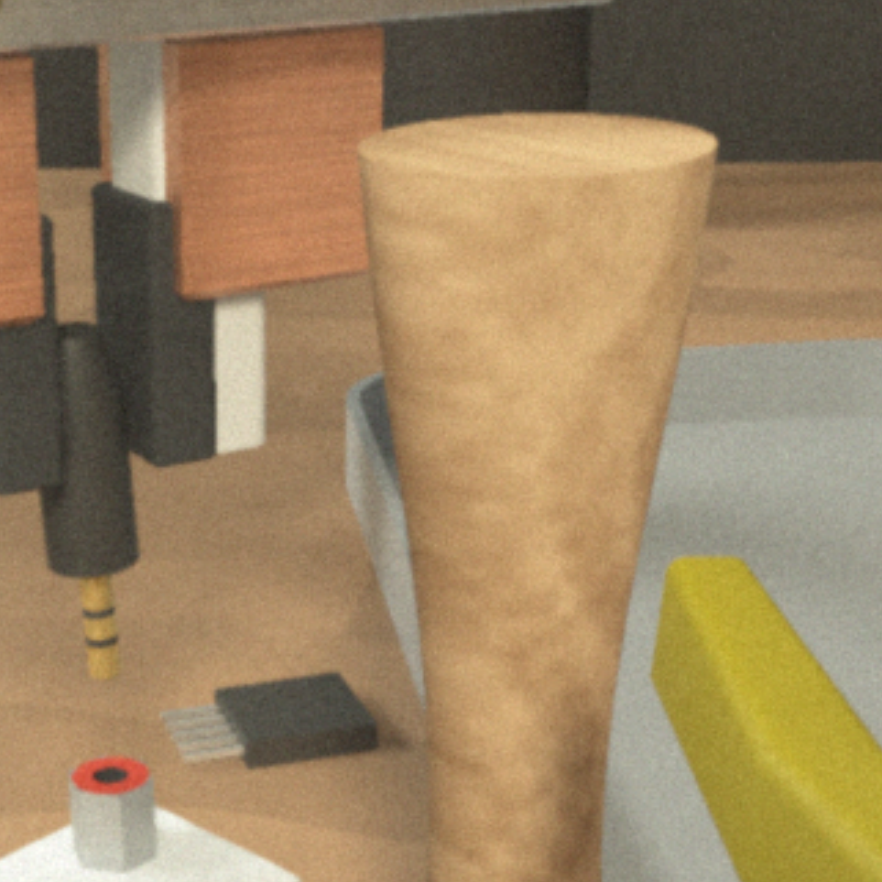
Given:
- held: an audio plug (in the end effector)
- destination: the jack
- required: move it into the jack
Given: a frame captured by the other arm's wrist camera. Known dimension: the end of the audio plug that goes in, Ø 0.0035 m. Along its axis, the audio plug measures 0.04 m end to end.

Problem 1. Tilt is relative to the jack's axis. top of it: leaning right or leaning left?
left
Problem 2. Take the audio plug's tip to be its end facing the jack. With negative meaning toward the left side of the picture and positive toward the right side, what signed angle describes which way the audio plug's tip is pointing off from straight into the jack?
+2°
